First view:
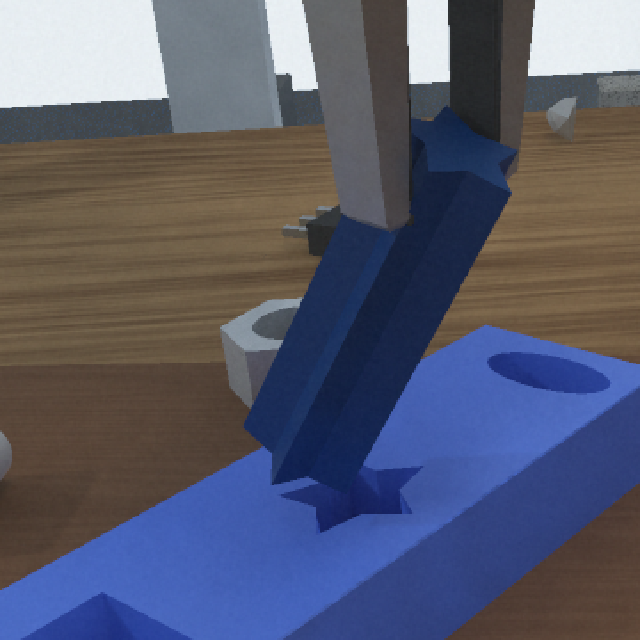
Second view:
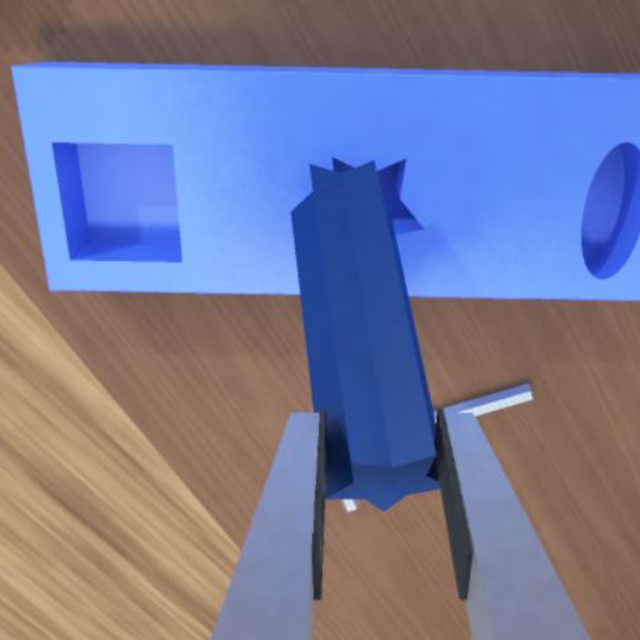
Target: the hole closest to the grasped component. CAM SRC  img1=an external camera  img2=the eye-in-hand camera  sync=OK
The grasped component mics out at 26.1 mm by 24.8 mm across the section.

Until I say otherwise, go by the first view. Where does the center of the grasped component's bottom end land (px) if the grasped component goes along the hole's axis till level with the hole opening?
(311, 500)

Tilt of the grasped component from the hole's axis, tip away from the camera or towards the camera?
Away

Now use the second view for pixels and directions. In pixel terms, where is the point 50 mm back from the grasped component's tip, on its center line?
(367, 354)

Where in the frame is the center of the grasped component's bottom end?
(340, 196)

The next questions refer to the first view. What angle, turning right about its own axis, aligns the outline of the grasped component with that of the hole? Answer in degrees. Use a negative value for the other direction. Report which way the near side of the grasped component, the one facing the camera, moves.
-1

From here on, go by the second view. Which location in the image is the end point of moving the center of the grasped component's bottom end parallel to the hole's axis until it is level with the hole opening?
(340, 186)

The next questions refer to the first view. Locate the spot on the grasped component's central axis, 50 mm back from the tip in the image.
(393, 276)

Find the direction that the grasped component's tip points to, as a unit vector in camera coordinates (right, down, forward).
[-0.46, 0.74, 0.49]

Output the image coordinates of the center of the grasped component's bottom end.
(304, 450)

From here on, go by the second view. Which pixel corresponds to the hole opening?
(367, 209)

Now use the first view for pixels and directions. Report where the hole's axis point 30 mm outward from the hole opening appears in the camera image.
(339, 367)

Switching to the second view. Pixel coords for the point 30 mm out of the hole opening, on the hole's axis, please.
(371, 237)

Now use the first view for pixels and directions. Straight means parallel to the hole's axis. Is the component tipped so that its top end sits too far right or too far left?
right

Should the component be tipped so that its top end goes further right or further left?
left

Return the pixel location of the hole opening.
(356, 491)
